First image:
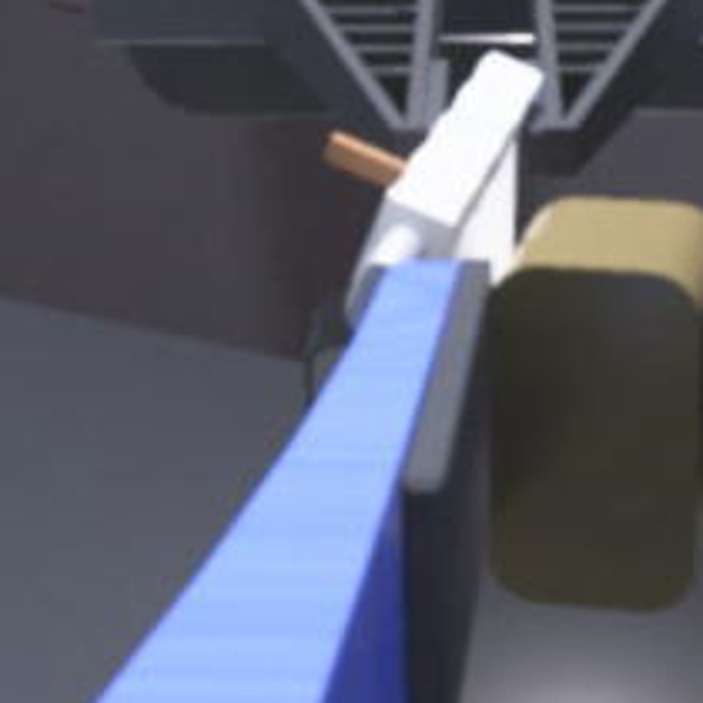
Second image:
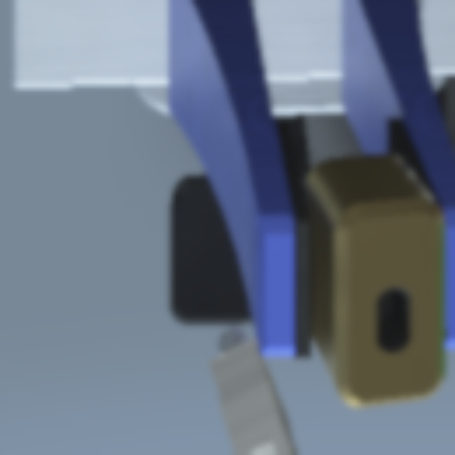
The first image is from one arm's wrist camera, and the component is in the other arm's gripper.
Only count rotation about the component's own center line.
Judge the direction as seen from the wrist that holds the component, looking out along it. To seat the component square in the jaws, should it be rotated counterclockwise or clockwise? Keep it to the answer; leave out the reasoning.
Clockwise

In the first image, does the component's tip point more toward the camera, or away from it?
Toward

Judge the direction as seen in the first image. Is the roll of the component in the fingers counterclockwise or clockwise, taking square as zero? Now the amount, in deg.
22° clockwise
